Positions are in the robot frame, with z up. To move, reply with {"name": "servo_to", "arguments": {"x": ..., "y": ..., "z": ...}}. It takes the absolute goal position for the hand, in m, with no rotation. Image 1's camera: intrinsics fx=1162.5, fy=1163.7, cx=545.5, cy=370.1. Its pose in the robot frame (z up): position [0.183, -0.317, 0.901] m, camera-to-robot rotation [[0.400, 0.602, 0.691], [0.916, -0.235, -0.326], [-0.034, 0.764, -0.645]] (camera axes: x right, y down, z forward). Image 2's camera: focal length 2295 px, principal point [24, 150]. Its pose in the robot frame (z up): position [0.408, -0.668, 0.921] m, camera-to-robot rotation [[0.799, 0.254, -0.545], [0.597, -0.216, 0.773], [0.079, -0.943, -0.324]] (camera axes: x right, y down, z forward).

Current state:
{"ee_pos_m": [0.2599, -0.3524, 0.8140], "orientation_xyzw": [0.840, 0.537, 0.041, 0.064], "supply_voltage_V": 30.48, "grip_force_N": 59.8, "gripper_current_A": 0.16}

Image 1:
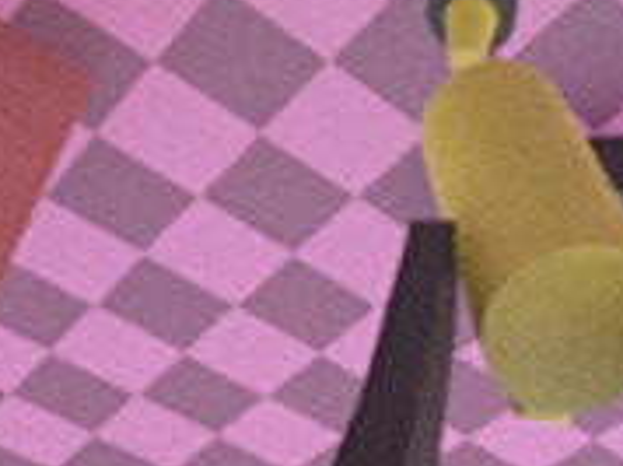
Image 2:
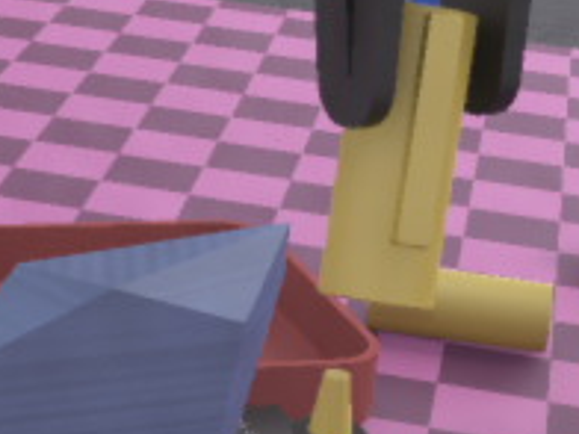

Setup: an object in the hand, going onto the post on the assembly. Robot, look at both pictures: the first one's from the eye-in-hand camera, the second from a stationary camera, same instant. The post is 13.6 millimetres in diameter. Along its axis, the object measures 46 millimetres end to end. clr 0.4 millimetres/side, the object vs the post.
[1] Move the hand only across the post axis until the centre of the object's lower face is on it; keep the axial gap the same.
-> {"name": "servo_to", "arguments": {"x": 0.2570, "y": -0.3560, "z": 0.8140}}
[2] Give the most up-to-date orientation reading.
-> [0.840, 0.537, 0.041, 0.064]
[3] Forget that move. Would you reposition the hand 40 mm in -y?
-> {"name": "servo_to", "arguments": {"x": 0.2599, "y": -0.3924, "z": 0.8140}}
